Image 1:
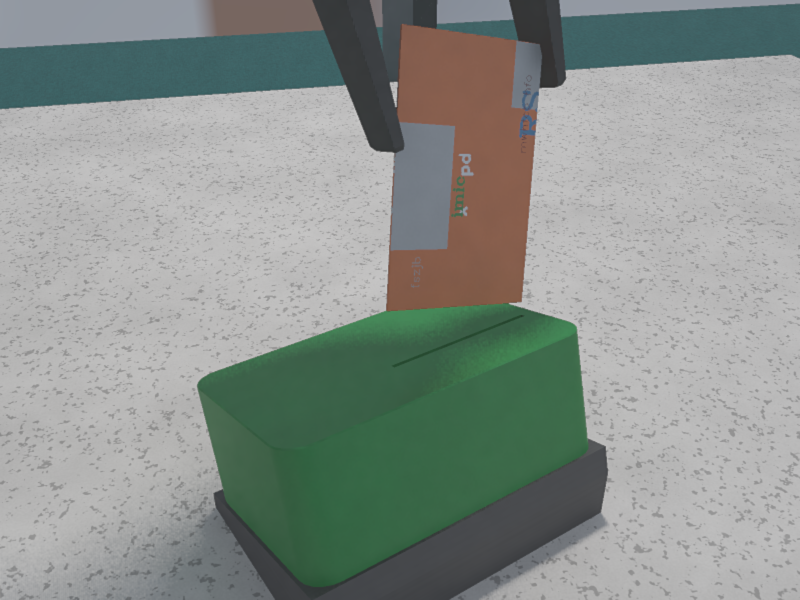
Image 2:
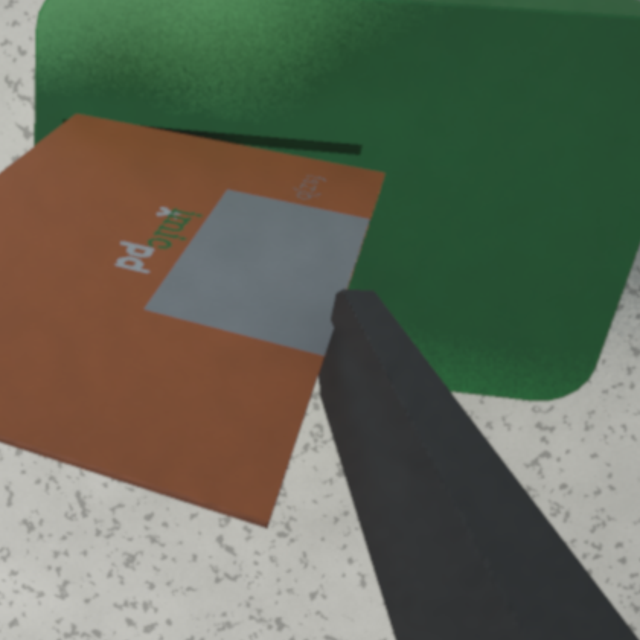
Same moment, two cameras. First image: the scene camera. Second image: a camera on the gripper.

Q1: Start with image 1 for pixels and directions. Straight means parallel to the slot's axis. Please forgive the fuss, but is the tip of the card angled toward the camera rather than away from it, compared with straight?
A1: Yes
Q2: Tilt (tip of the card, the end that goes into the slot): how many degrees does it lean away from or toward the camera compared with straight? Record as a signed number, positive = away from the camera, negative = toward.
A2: -8°
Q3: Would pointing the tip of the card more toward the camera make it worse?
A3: Yes
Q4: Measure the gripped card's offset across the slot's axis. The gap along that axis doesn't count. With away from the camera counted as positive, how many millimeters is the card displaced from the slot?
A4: -4 mm
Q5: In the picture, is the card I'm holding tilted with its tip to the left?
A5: Yes
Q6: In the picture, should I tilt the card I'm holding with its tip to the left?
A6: No
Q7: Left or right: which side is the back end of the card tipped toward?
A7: Right
